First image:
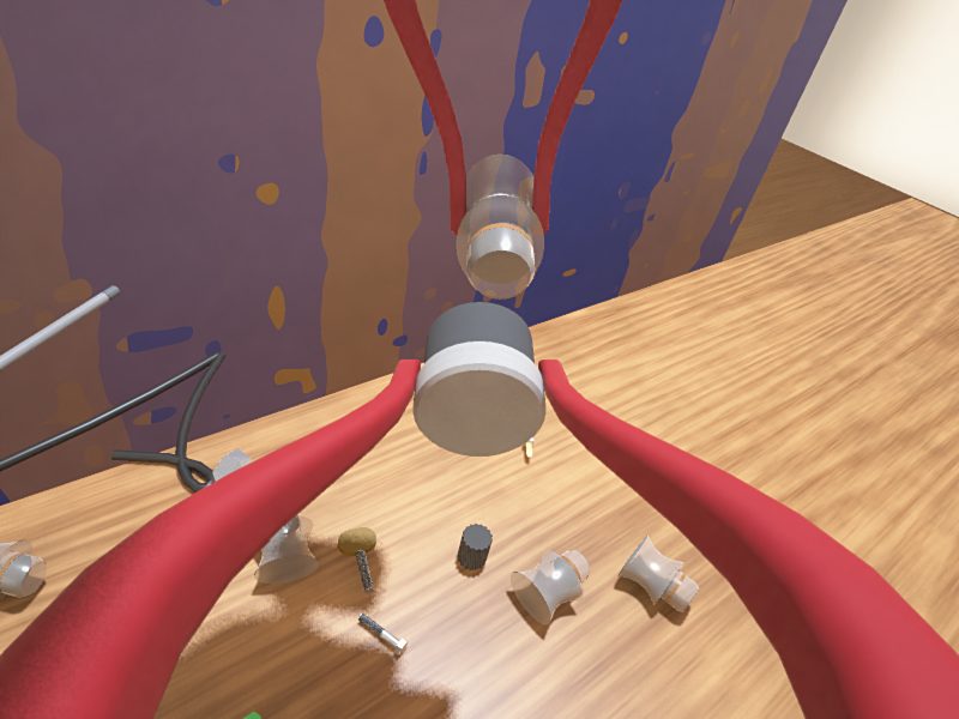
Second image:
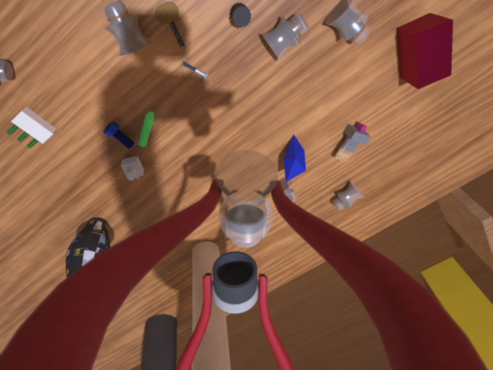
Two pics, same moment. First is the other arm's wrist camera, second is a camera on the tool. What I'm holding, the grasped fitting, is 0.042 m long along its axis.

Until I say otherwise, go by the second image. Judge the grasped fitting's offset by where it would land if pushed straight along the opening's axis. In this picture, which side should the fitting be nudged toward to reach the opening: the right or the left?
It should be nudged toward the left.
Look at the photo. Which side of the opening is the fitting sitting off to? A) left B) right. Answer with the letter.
B
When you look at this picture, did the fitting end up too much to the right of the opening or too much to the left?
right
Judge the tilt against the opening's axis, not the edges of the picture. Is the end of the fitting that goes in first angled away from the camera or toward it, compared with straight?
away
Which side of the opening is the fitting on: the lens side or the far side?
the lens side
